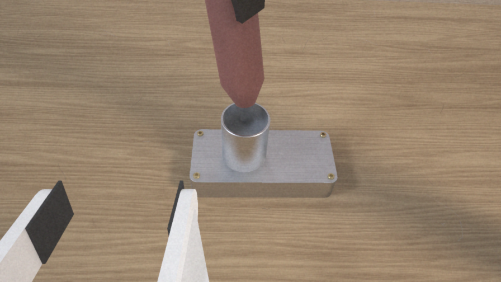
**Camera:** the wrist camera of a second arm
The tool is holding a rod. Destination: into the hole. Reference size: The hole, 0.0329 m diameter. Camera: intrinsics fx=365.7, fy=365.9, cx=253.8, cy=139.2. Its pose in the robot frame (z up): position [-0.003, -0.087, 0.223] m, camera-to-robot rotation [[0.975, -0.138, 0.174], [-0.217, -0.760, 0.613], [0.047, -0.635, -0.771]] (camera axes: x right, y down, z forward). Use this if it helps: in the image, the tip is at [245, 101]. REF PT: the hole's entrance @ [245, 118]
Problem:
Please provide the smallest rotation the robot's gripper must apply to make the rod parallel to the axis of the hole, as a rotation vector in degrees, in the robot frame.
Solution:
[11, 6, 0]

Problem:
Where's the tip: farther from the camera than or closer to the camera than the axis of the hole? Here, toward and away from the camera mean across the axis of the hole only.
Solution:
farther

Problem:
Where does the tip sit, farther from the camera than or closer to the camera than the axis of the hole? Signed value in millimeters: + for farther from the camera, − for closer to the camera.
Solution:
5.3

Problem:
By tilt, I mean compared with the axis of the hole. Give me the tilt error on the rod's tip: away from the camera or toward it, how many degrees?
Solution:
Toward the camera, 10°

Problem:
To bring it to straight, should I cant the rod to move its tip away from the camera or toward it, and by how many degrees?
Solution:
Tip away from the camera, 10°

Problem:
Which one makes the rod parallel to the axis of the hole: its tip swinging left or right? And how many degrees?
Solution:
left, 9 degrees

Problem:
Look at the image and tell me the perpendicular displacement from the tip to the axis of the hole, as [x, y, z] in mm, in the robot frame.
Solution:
[-0.6, -5.3, 0.0]

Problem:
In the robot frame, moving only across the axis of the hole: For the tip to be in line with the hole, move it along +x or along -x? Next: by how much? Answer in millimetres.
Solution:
-x, 0.6 mm
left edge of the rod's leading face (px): [235, 102]
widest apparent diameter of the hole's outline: 45 px
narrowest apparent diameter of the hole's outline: 33 px
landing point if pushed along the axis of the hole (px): [245, 112]
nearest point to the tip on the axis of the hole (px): [246, 107]
